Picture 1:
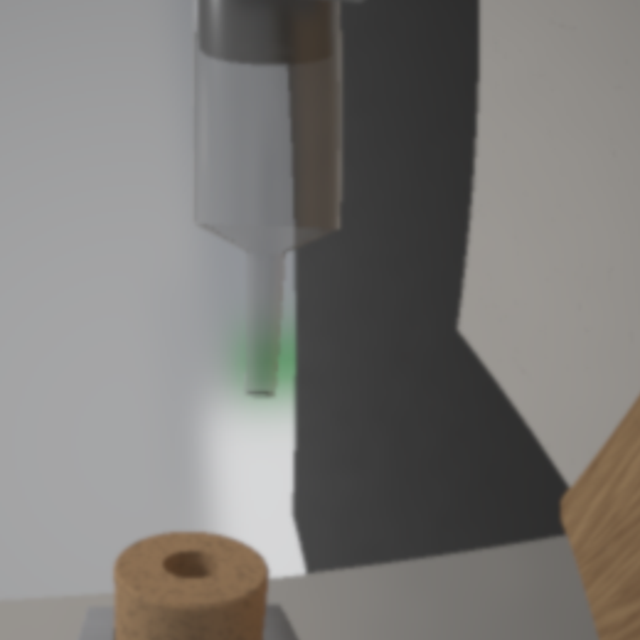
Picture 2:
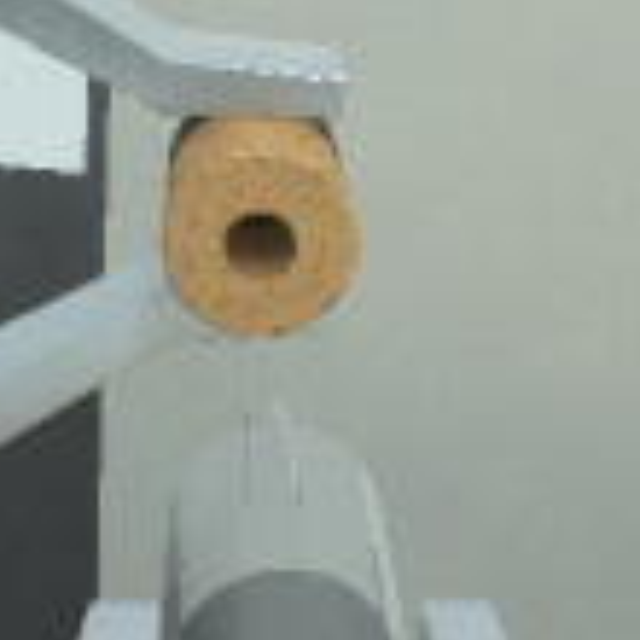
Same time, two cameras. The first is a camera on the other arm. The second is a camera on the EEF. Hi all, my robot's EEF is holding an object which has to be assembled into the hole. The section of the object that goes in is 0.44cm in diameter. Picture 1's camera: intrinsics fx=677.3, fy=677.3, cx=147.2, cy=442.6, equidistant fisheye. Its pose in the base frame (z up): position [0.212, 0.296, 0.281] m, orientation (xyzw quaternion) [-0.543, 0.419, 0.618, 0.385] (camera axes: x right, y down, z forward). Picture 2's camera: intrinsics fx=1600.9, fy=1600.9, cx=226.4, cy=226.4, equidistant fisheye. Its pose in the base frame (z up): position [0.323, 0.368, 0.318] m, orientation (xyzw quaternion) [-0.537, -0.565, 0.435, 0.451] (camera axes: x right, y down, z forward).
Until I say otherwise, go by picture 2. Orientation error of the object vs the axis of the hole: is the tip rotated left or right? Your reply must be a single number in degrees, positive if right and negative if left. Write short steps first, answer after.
Tip at (265, 410)
30 mm back along its center line: (278, 588)
If it were straight, that would be at (277, 589)
The difference has a component of 1.1 px right
At about 13.96 px/mm, that's 1.1 / 13.96 = 0.1 mm
Its rear end leans asin(0.1 / 30) = 0° that way
Answer: 0
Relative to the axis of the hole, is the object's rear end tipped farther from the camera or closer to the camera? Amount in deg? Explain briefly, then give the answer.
If it were straight, the object would be seen about 26° from end-on
It's seen about 26° from end-on
Its rear end leans 26 - 26 = 0°
Answer: 0 degrees
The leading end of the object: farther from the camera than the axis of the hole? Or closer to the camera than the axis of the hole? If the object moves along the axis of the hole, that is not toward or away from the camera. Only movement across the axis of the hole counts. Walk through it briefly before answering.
Picture 2: tip at (265, 410), hole at (259, 246)
Picture 1: tip at (260, 394), hole at (191, 564)
Let g be the gap along the axis, d the offset away from picture 2's camera, and s the offset to the right in picture 2
s ≈ -0.6 mm
In picture 2 it looks 14.5 mm out along the axis: 0.34 g + 0.94 d + 0.01 s = 14.5
In picture 1 it looks 19.6 mm out along the axis: 0.87 g + 0.08 d + 0.48 s = 19.6
Solving: g = 22.2 mm, d = 7.4 mm
Answer: Farther
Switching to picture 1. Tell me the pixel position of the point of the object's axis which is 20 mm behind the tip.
(266, 220)
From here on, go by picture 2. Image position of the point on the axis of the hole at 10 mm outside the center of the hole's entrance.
(262, 282)
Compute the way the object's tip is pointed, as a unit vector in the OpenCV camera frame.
[-0.01, -0.32, 0.95]
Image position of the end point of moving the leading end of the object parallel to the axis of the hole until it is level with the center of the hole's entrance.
(259, 316)
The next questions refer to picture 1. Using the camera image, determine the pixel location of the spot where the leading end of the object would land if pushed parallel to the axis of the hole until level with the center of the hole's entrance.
(250, 563)
